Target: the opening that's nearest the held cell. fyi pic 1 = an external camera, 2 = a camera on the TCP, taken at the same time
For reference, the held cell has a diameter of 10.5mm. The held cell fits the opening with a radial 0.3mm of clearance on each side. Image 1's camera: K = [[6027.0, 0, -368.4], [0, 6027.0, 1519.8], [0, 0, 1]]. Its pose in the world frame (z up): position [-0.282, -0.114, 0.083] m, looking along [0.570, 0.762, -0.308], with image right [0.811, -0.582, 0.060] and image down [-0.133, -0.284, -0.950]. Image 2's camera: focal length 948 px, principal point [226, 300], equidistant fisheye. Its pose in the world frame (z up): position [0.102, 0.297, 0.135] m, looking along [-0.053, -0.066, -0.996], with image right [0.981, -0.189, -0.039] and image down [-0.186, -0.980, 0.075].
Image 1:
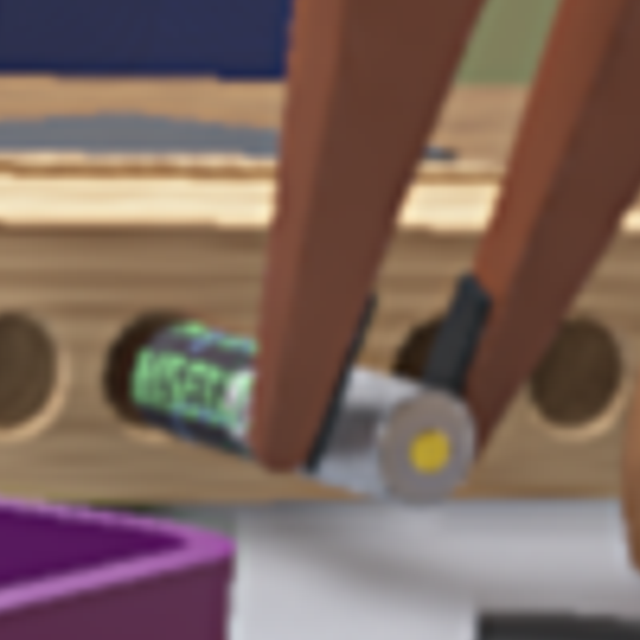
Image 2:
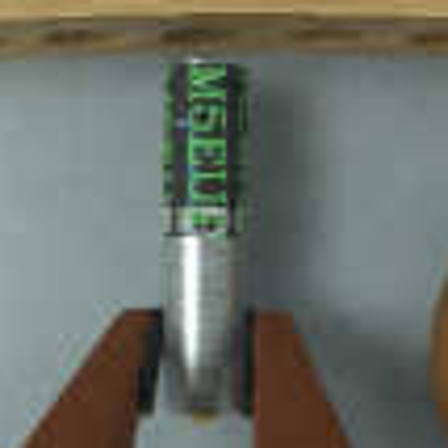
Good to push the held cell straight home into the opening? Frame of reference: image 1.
Yes. It's lined up and straight, so guide it straight in.
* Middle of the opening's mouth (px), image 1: [158, 374]
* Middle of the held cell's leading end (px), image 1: [180, 380]
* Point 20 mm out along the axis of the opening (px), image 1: [264, 404]
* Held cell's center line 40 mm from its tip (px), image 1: [402, 443]
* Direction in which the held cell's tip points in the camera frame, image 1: [-0.41, -0.30, 0.86]
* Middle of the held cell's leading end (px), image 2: [205, 68]
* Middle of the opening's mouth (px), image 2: [204, 37]
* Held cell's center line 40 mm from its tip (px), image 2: [203, 379]
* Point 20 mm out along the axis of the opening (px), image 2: [203, 192]
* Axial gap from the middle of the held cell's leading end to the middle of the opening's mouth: 4 mm
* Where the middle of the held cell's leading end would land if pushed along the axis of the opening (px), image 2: [205, 37]
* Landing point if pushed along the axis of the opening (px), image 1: [160, 374]
